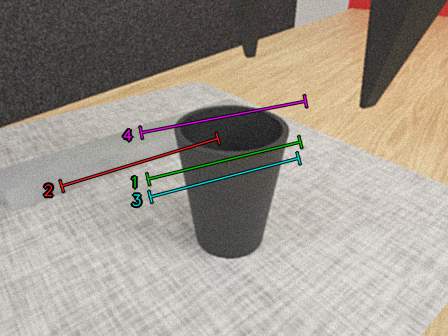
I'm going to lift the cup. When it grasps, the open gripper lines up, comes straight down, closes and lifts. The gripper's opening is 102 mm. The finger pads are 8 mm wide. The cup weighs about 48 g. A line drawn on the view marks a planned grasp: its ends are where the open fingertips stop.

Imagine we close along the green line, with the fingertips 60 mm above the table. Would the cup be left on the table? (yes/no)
no
